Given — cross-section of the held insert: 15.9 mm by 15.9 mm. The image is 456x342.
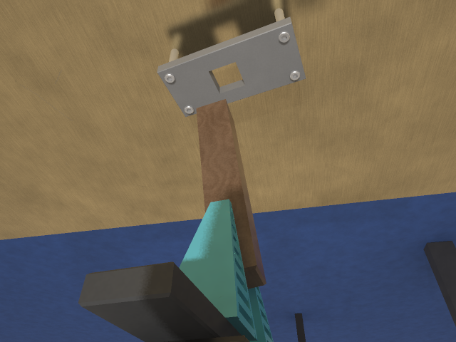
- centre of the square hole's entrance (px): [227, 78]
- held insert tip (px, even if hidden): [215, 114]
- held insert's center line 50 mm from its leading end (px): [226, 186]
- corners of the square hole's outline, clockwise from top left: [208, 71], [235, 61], [245, 85], [219, 93]
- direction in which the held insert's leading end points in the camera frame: [-0.12, -0.74, 0.67]
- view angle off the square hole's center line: 34°
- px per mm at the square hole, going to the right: 1.7
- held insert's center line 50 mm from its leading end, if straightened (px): [212, 189]
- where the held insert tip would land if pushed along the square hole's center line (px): [216, 81]

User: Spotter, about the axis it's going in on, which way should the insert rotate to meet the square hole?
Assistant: Counterclockwise

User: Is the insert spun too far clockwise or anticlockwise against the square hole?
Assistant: clockwise

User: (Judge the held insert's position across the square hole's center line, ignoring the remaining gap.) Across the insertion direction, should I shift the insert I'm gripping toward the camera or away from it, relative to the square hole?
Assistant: I should shift it toward the camera.

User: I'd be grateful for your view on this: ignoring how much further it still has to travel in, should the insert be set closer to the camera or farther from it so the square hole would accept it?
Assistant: closer

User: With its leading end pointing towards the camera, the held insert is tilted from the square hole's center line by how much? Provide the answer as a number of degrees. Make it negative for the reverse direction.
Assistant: -2

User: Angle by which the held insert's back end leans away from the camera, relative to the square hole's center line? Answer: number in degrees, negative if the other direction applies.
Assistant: -2
